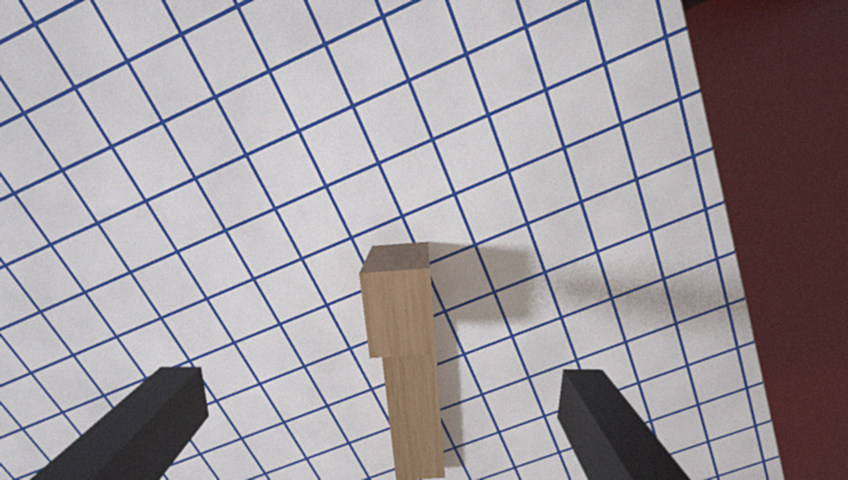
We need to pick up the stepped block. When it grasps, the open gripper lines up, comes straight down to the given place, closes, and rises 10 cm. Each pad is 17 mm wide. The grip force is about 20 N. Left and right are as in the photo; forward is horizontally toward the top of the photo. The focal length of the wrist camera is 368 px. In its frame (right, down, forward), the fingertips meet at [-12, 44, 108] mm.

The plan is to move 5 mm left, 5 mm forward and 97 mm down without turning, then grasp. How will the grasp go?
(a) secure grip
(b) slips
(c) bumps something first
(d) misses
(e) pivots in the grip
a

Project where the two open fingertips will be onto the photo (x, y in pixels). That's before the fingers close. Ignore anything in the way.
[297, 265] and [486, 267]

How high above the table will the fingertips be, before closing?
14 mm
